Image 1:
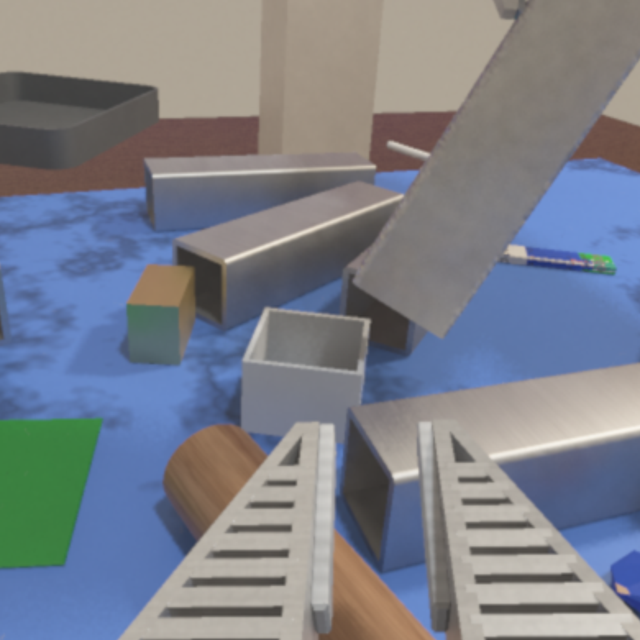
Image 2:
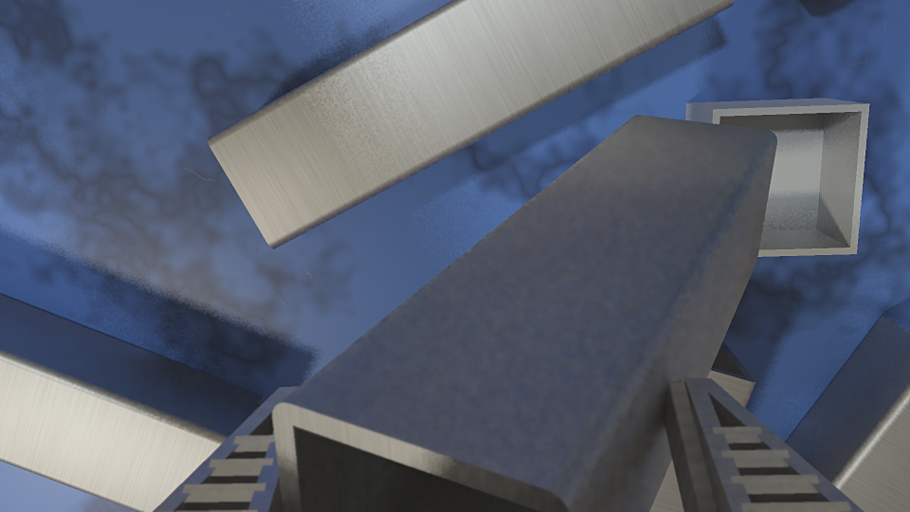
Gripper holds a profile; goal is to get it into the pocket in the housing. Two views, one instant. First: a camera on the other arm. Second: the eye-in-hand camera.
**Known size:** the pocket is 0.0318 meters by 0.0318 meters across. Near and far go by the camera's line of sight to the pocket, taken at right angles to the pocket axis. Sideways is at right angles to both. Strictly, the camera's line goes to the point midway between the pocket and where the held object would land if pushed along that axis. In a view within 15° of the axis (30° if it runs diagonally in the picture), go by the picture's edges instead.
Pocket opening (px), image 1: (310, 338)
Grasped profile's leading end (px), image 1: (400, 297)
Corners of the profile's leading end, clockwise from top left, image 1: (362, 260), (443, 310), (444, 340), (351, 282)
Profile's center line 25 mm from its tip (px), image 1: (448, 226)
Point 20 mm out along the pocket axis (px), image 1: (313, 280)
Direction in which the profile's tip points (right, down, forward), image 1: [-0.51, 0.81, 0.29]
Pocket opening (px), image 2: (786, 183)
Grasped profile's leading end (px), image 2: (692, 191)
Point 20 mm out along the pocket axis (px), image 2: (820, 197)
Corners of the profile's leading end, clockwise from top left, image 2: (629, 113), (779, 131), (755, 269), (617, 243)
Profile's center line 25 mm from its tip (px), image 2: (662, 232)
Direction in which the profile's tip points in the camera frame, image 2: [0.46, -0.37, 0.81]
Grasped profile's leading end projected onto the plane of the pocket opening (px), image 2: (673, 178)
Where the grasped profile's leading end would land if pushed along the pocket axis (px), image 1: (393, 351)

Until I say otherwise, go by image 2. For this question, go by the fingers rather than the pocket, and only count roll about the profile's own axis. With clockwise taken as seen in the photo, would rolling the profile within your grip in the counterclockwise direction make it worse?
No

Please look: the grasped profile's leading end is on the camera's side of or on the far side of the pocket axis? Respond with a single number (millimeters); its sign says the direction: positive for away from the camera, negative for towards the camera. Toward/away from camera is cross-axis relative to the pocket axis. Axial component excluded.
-23.8

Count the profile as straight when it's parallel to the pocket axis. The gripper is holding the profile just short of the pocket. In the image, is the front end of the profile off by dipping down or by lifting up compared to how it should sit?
up

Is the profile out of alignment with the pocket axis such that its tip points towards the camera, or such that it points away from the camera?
Away

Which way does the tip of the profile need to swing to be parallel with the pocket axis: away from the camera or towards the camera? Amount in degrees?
19° towards

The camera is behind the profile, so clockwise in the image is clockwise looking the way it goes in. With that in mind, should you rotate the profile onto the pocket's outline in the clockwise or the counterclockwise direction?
Rotate it in the counterclockwise direction.

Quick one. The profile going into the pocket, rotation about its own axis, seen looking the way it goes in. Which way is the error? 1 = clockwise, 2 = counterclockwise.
1

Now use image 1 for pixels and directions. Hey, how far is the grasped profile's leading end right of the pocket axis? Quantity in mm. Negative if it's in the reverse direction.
26.0

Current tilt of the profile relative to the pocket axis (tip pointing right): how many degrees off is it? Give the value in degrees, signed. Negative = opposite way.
-26

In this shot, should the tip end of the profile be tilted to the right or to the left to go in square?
It should be tilted to the right.
